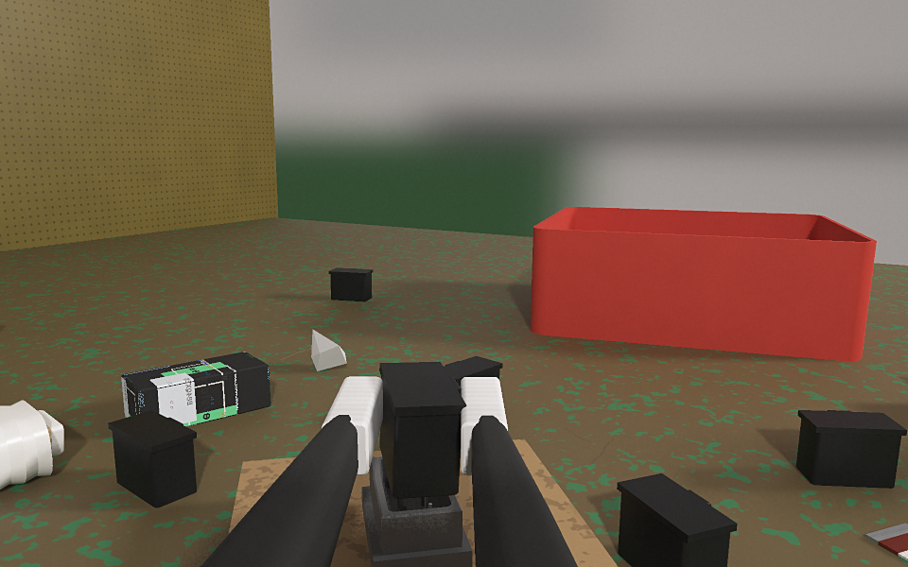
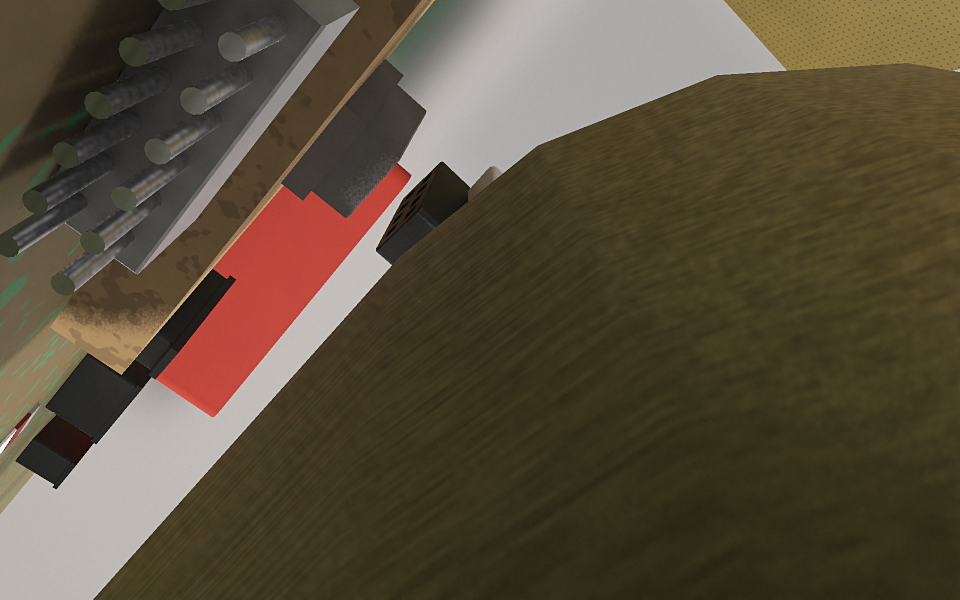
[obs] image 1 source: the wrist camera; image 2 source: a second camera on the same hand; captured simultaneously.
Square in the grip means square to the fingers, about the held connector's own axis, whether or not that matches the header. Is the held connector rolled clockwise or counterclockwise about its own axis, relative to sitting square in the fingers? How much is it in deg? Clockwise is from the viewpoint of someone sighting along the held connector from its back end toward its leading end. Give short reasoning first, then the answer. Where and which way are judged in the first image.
Across its leading end, its midline runs from [385, 470] to [447, 466]
Square in the fingers, that would run from [385, 467] to [447, 469]
So it's rolled about 12° counterclockwise
So: Counterclockwise, 12°

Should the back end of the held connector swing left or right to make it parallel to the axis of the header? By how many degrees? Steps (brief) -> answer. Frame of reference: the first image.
Leading end at [416, 468]
20 mm back along its center line: [419, 386]
If it were straight, that would be at [416, 386]
The difference has a component of 3.3 px right
At about 4.44 px/mm, that's 3.3 / 4.44 = 0.7 mm
Its back end leans asin(0.7 / 20) = 2° that way, so its leading end points left
So: Left, 2°

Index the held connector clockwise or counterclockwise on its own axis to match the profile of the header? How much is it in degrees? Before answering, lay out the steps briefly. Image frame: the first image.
Across its leading end, its midline runs from [385, 470] to [447, 466]
Matched to the header, that would run from [385, 470] to [447, 466]
So it's rolled about 0°
So: 0°

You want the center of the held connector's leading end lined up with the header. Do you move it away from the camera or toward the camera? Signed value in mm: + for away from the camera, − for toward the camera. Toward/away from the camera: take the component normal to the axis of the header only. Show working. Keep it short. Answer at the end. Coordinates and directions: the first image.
The first image: leading end at [416, 468], header at [412, 481]
The second image: leading end at [410, 203], header at [389, 162]
Let g be the gap along the axis, d the offset away from the first image's camera, and s the offset to the right in the first image
s ≈ 1.0 mm
In the first image it looks 2.9 mm out along the axis: 0.89 g + 0.46 d = 2.9
In the second image it looks 8.8 mm out along the axis: 1.0 g - 0.07 d - 0.02 s = 8.8
Solving: g = 8.2 mm, d = -9.5 mm
So: +9.5

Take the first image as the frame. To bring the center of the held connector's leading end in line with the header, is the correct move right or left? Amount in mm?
Left, 1.0 mm

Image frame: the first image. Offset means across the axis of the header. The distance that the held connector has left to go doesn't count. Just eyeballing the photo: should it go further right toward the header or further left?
It should go further left.
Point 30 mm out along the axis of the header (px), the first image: [411, 365]
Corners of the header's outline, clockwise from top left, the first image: [377, 459], [432, 455], [452, 506], [388, 512]
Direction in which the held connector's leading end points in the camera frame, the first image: [-0.04, 0.98, 0.20]
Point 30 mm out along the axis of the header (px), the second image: [488, 247]
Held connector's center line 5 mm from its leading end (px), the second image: [427, 218]
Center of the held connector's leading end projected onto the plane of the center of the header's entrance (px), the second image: [380, 178]
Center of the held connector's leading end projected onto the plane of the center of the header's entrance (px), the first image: [416, 501]

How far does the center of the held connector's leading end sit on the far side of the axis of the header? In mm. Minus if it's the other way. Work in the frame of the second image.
-9.0

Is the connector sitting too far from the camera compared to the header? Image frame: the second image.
No
